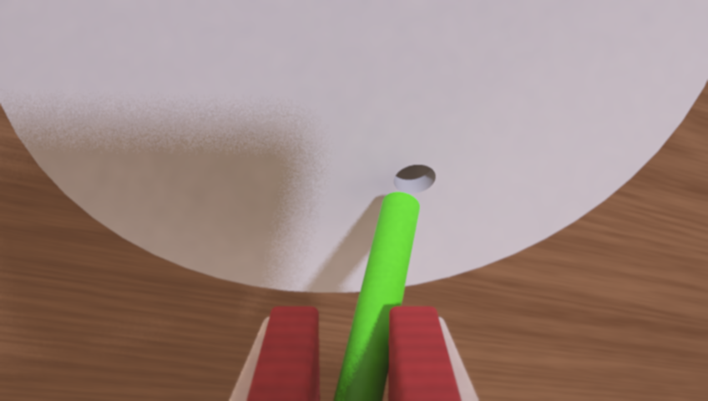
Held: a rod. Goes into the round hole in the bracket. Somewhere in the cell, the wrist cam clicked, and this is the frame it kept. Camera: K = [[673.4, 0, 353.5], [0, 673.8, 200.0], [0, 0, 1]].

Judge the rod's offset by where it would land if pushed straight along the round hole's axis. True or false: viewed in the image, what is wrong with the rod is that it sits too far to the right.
False
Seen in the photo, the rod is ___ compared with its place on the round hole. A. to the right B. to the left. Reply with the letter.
B
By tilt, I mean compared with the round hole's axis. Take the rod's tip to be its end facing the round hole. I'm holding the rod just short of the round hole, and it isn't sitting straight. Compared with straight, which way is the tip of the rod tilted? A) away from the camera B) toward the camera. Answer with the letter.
A
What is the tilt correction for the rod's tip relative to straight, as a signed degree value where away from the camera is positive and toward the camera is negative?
-5°
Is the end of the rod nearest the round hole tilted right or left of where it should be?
right
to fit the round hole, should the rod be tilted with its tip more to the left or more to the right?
left
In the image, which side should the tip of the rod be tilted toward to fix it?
Left
